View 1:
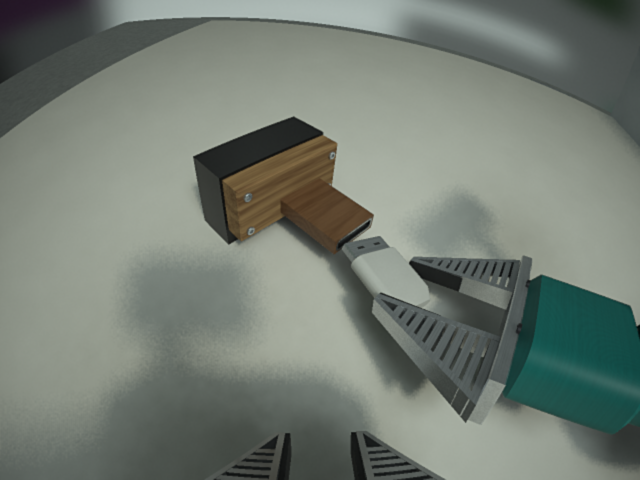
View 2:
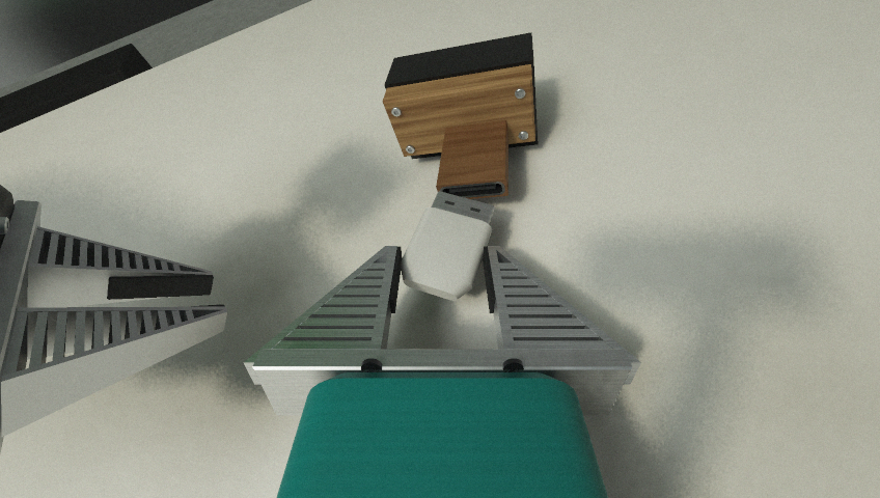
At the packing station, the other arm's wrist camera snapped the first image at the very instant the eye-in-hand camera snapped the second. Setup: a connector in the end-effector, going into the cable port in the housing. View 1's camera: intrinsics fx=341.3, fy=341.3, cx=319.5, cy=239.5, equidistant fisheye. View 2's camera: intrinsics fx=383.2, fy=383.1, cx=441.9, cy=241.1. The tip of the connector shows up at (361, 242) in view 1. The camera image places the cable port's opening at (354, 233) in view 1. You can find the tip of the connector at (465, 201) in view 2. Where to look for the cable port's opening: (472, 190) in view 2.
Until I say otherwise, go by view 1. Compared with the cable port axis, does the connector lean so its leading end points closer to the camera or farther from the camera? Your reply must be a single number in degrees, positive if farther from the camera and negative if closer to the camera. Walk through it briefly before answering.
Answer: If it were straight, the connector would be seen about 70° from end-on
It's seen about 63° from end-on
Its rear end leans 70 - 63 = 7° closer to the camera, so its leading end points farther from the camera
Answer: 7
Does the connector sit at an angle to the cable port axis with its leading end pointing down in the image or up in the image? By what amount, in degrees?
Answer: Up, 13°
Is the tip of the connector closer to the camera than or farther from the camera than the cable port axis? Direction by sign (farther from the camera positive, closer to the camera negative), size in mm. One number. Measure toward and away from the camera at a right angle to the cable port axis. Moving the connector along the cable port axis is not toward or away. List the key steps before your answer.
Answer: View 1: leading end at (361, 242), cable port at (354, 233)
View 2: leading end at (465, 201), cable port at (472, 190)
Let g be the gap along the axis, d the offset away from view 1's camera, and s the offset downward in view 1
s ≈ 1.3 mm
In view 1 it looks 5.2 mm out along the axis: 0.93 g + 0.38 d = 5.2
In view 2 it looks -2.2 mm across the axis (right is positive): 0.81 d - 0.59 s = -2.2
Solving: g = 6.3 mm, d = -1.8 mm
Answer: -1.8
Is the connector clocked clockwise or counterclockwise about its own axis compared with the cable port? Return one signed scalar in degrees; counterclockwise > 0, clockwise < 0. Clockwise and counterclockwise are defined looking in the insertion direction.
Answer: -13
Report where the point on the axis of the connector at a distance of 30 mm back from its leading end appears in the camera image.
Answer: (398, 287)
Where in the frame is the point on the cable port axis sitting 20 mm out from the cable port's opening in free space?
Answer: (385, 256)
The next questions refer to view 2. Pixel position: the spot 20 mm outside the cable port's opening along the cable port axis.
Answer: (469, 227)
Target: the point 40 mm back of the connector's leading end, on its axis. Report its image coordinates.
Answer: (432, 284)
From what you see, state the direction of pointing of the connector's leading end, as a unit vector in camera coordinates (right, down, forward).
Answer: [0.33, -0.81, 0.49]
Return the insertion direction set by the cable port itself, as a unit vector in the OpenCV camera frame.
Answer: [0.11, -0.79, 0.60]
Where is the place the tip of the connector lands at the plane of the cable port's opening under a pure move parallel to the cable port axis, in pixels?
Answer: (466, 190)
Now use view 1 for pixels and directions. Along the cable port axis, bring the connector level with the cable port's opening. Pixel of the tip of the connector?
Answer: (352, 235)
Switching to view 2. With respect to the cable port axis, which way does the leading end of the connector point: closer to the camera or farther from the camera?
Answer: Closer
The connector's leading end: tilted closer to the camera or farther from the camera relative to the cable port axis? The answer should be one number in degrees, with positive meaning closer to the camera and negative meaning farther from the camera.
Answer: 6
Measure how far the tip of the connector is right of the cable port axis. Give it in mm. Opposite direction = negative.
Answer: -2.2
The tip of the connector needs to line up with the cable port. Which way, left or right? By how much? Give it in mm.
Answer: Right, 2.2 mm
